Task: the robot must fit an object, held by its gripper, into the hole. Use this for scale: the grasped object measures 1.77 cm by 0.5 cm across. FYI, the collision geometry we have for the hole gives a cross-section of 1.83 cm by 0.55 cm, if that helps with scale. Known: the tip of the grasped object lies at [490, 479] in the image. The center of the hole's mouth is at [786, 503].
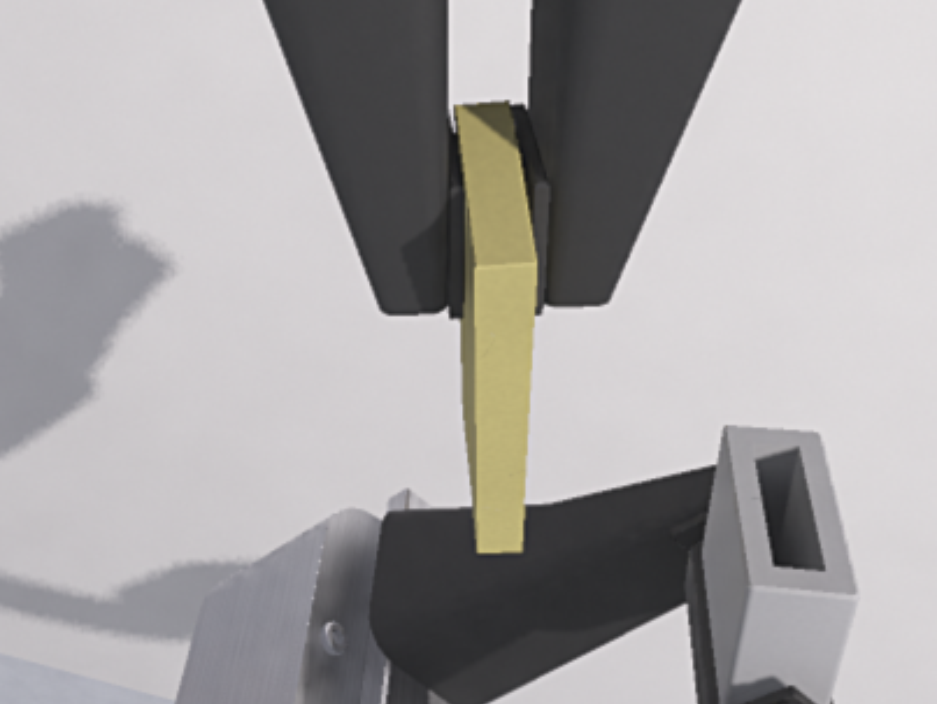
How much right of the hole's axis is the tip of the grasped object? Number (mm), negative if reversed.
-33.0
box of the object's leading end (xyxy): [462, 410, 521, 554]
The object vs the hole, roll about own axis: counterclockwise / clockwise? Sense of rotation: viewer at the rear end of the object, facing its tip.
counterclockwise
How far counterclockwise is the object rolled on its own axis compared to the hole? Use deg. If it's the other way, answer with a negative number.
+9
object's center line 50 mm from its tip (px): [492, 227]
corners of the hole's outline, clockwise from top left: [751, 442], [799, 446], [826, 571], [773, 566]
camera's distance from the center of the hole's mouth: 16.2 cm
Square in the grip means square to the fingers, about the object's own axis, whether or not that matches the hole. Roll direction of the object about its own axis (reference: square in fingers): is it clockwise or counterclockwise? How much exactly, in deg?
clockwise, 1°
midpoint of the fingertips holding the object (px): [486, 272]
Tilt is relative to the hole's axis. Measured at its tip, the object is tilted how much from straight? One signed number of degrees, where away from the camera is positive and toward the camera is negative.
+16°
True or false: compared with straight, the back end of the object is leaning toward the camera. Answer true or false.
true
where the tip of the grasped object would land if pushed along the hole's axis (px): [490, 495]
